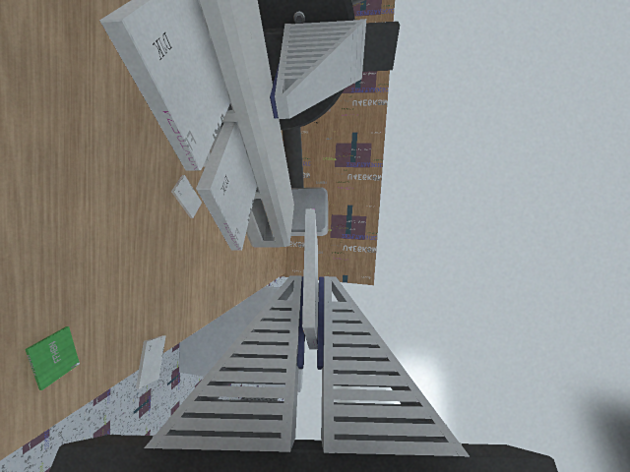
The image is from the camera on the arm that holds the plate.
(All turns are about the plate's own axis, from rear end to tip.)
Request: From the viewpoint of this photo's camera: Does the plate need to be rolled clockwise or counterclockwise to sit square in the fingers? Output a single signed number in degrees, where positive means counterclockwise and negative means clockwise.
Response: -4
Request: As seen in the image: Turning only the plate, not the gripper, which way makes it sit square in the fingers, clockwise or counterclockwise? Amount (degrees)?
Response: clockwise, 4°
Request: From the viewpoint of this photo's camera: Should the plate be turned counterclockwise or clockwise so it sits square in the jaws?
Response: clockwise
